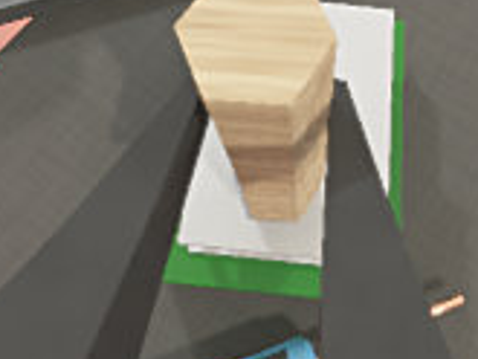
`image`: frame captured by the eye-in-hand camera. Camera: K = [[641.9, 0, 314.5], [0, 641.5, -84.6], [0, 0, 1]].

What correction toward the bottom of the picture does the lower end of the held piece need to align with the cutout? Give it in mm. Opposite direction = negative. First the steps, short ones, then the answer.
Leading end at (279, 179), cutout at (274, 182)
Gap along the axis ≈ 13.6 mm
Pushed straight in, it lands at (279, 186)
Its miss has a component of 3.7 px toward the bottom of the picture
Scale that way ≈ 2.98 px/mm
Offset = 3.7 / 2.98 = 1.2 mm
So: -1.2

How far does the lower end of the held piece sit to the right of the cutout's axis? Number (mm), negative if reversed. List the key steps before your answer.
Leading end at (279, 179), cutout at (274, 182)
Gap along the axis ≈ 13.6 mm
Pushed straight in, it lands at (279, 186)
Its miss has a component of 5.3 px right
Scale that way ≈ 2.78 px/mm
Offset = 5.3 / 2.78 = 1.9 mm
So: +1.9

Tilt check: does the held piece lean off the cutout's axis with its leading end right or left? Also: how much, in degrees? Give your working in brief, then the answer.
Leading end at (279, 179)
50 mm back along its center line: (273, 141)
If it were straight, that would be at (282, 149)
The difference has a component of 9.2 px left
At about 3.63 px/mm, that's 9.2 / 3.63 = 2.5 mm
Its upper end leans asin(2.5 / 50) = 3° that way, so its leading end points right
So: 3 deg right

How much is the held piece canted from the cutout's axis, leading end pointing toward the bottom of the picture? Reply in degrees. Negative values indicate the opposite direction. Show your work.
Leading end at (279, 179)
50 mm back along its center line: (273, 141)
If it were straight, that would be at (282, 149)
The difference has a component of 8.3 px toward the top of the picture
At about 3.78 px/mm, that's 8.3 / 3.78 = 2.2 mm
Its upper end leans asin(2.2 / 50) = 3° that way, so its leading end points toward the bottom of the picture
So: +3

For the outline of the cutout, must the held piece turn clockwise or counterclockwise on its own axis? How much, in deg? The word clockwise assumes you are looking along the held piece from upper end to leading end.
1 deg clockwise
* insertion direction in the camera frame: [-0.06, 0.52, 0.85]
